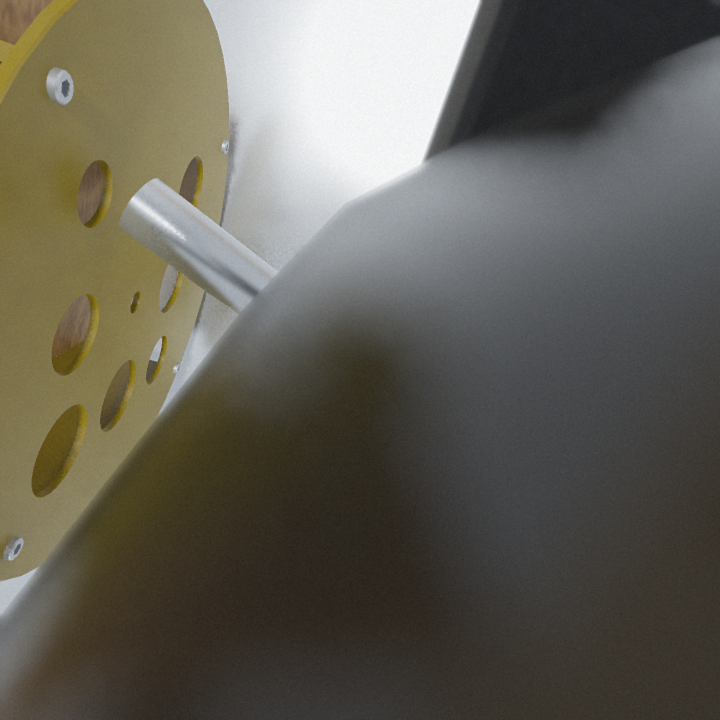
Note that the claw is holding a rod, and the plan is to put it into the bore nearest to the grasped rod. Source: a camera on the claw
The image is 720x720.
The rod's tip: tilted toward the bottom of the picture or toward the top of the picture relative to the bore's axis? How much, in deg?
up, 21 degrees

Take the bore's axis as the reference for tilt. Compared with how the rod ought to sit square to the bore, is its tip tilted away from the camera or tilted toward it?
Toward it

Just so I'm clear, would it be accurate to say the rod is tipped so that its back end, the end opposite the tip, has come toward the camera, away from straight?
No

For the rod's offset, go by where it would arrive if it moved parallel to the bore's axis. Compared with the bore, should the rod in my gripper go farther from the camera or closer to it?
It should go closer to the camera.
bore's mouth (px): [96, 194]
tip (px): [140, 204]
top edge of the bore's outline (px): [103, 160]
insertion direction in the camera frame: [-0.95, -0.29, -0.15]
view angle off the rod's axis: 75 degrees
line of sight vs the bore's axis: 65 degrees
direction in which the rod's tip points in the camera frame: [-0.77, -0.58, -0.27]
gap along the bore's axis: 7.6 mm
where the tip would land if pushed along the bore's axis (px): [106, 193]
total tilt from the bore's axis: 21 degrees
